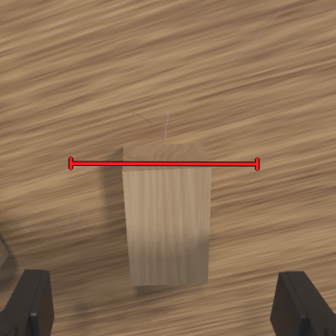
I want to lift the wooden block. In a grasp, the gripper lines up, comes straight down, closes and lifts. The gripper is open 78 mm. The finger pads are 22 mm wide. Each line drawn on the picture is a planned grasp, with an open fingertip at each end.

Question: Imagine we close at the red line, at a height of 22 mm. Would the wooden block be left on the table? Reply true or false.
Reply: false
